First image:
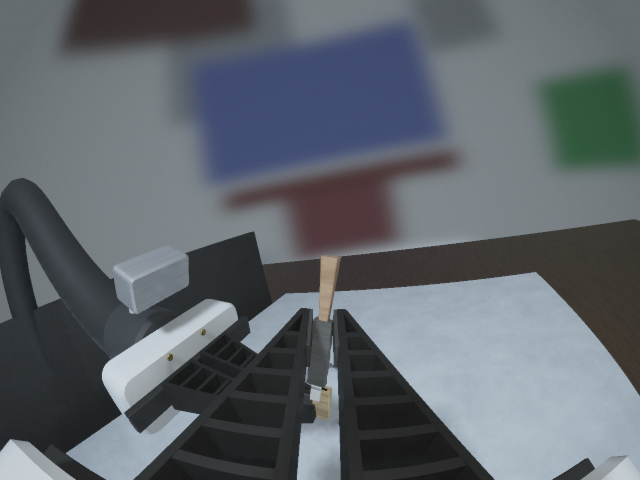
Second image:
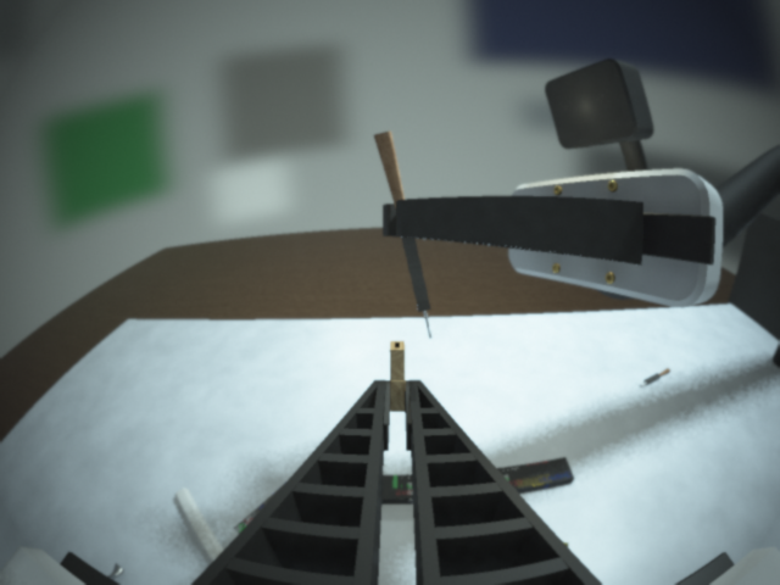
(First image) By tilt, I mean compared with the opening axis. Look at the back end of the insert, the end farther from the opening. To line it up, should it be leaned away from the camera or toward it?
Toward it

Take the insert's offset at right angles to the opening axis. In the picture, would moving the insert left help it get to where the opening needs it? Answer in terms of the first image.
No

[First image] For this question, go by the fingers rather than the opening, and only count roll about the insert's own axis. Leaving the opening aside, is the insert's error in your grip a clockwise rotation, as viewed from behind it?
Yes

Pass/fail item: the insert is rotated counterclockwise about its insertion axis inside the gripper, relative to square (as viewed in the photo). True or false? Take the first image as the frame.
False

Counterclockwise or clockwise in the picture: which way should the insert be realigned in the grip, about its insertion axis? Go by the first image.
counterclockwise

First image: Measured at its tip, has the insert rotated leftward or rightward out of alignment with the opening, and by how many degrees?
Leftward, 5°

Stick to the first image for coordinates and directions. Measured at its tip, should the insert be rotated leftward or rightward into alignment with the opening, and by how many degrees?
Rightward, 5°

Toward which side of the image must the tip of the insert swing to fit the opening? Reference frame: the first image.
Right

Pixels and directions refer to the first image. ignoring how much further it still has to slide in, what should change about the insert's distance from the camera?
make it farther

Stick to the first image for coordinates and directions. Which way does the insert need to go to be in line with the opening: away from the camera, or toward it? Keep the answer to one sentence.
It needs to go away from the camera.

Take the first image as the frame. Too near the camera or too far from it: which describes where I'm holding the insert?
Too near the camera.
